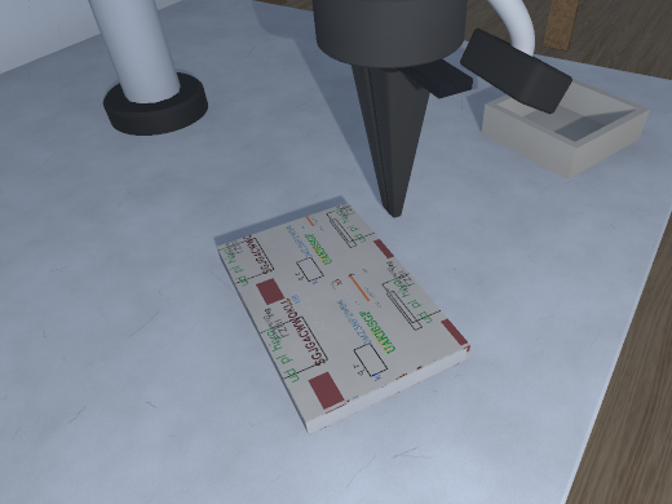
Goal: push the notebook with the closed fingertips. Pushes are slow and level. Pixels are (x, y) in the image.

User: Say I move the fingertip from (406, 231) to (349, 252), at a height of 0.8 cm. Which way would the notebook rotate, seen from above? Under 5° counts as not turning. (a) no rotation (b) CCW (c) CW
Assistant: b
